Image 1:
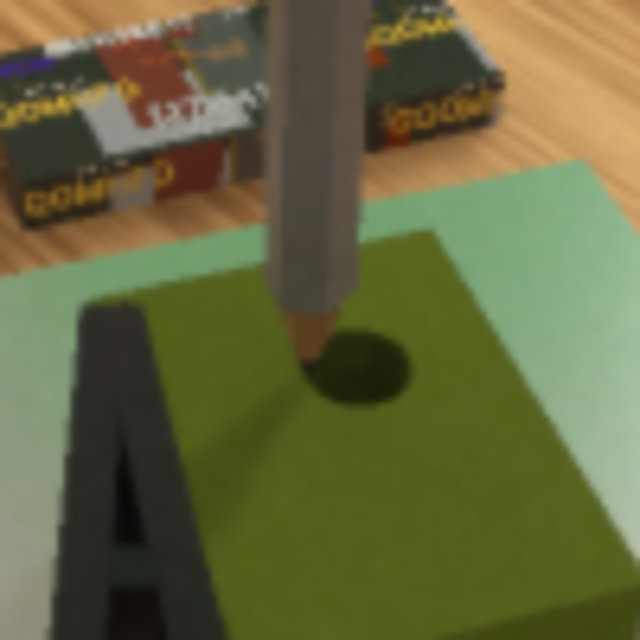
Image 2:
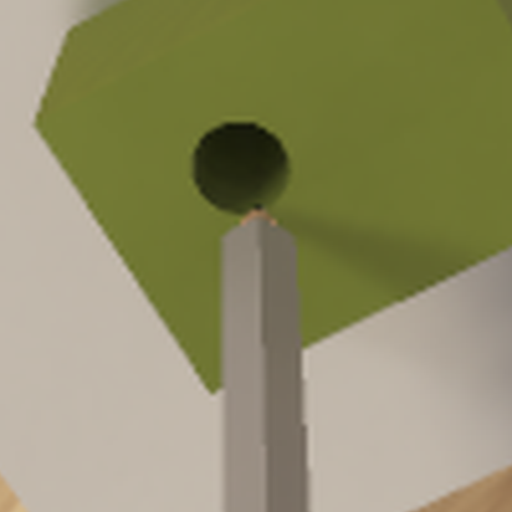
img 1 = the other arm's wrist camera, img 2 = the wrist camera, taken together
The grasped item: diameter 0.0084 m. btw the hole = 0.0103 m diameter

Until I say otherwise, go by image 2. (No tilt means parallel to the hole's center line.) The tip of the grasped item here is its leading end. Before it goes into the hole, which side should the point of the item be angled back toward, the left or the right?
It should be angled back toward the right.

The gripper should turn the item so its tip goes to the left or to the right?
So the tip goes to the right.

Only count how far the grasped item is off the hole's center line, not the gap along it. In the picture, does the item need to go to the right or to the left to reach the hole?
It needs to go to the left.

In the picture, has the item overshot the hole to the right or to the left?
It has overshot to the right.

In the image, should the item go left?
Yes

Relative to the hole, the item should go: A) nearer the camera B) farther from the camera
A
